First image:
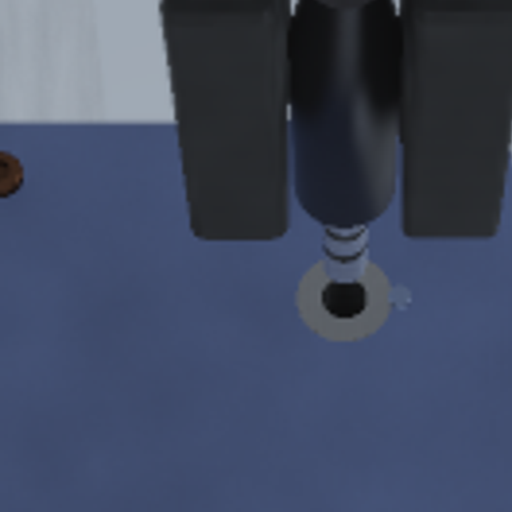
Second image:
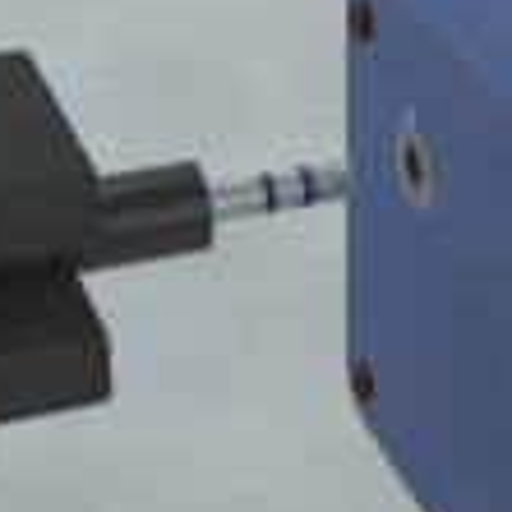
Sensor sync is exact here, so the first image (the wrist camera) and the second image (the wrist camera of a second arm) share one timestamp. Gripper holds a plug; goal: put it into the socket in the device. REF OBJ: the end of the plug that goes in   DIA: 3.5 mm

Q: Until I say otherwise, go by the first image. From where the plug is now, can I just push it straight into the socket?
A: Yes. It's lined up and straight, so push it straight in.
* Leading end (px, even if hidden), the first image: [344, 267]
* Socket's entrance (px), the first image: [344, 298]
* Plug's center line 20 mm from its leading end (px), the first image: [344, 140]
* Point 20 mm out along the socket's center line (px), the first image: [344, 179]
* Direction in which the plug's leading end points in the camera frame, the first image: [0.02, 0.27, 0.96]
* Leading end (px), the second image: [354, 177]
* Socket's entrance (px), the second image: [413, 166]
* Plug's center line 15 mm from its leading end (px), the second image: [189, 207]
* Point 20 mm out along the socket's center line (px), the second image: [196, 206]
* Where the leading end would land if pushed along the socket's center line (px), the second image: [413, 166]
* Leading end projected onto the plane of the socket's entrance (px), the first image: [344, 298]
